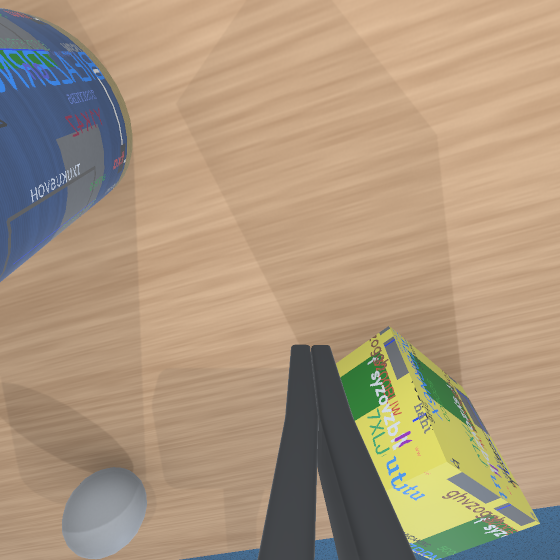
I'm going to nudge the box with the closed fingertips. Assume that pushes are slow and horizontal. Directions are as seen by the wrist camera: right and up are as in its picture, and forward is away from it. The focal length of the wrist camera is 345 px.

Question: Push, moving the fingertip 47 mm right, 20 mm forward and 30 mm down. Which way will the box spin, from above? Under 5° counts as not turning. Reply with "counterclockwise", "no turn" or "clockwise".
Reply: clockwise

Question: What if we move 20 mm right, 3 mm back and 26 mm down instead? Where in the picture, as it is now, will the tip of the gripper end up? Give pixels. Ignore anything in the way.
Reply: [386, 472]

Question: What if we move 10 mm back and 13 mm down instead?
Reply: [312, 434]
